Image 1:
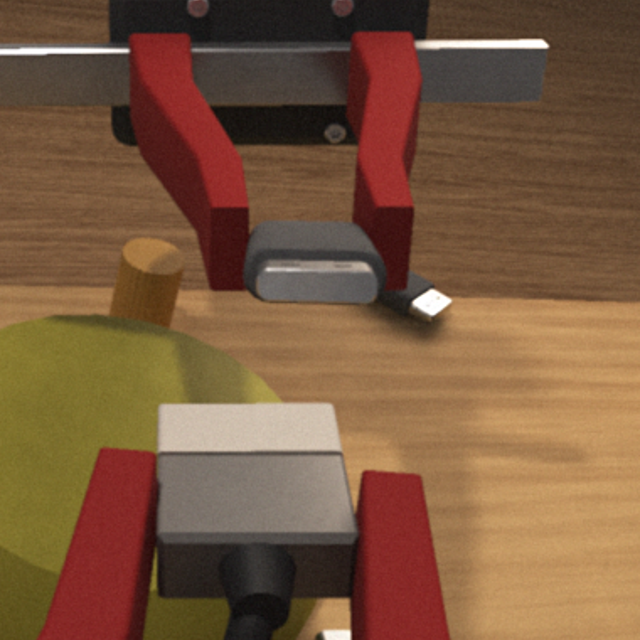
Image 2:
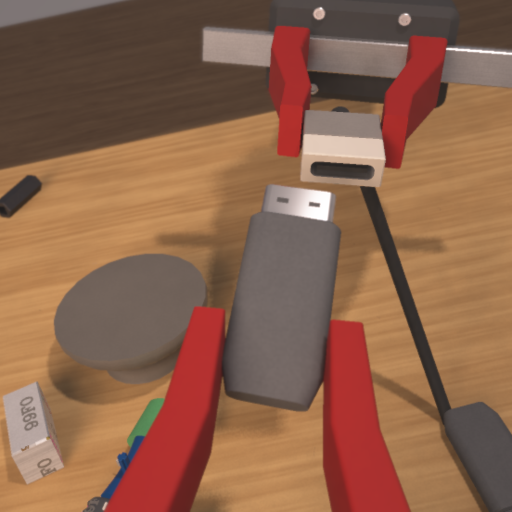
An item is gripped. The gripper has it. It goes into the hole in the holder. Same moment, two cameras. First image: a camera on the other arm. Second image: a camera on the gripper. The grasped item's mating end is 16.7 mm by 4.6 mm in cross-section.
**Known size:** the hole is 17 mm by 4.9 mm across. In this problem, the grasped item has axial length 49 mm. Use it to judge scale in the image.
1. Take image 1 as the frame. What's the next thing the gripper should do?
Swing the item's tail end 22° toward the viewer, pivoting on its tip. Move the item 12 mm to the left and 6 mm away from the viewer. Then push it straight in.
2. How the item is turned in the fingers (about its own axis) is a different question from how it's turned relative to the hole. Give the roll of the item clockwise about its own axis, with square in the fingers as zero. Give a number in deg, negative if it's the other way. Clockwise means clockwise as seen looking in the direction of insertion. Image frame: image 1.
-1
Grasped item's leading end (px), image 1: (316, 286)
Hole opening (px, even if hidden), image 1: (244, 433)
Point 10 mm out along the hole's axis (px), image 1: (240, 386)
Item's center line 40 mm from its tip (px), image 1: (308, 247)
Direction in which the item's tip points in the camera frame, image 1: [-0.10, 0.13, -0.99]
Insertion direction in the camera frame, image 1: [-0.01, 0.48, -0.88]
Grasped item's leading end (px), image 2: (300, 192)
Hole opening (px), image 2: (342, 170)
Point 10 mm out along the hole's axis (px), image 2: (343, 192)
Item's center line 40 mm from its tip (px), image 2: (273, 356)
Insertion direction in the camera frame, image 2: [0.13, -0.58, 0.81]
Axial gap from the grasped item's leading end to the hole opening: 22 mm
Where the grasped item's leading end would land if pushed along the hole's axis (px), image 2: (303, 142)
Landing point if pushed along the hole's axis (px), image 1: (336, 380)
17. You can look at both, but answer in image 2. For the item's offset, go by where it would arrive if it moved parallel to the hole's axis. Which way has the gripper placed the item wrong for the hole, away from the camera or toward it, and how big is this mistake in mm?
Toward the camera, 9 mm.
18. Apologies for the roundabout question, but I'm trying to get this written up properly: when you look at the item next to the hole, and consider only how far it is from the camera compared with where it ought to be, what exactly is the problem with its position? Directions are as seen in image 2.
It's too close to the camera
